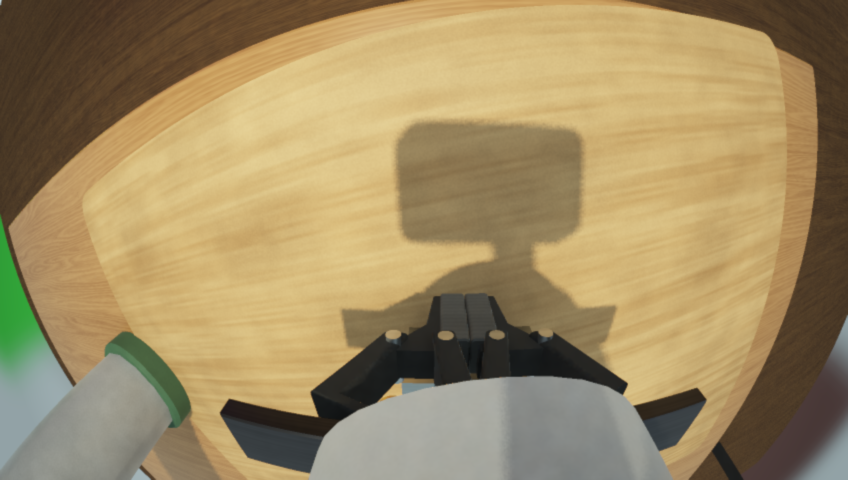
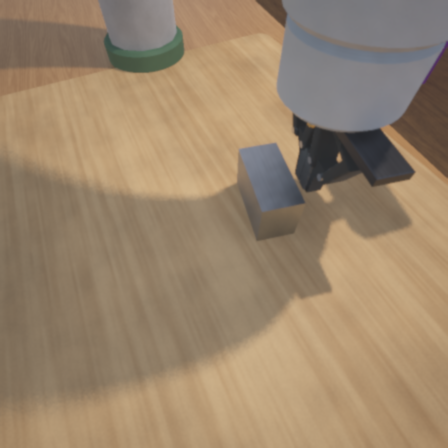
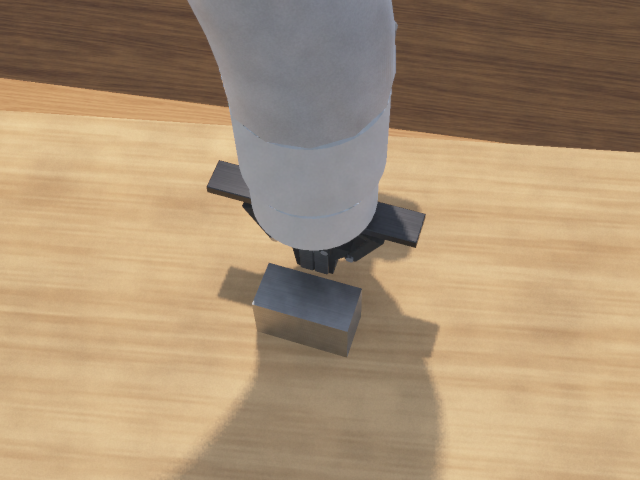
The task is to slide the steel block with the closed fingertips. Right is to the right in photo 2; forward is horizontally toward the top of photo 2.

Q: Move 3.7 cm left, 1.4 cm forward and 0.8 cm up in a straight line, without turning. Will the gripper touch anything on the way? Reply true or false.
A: true
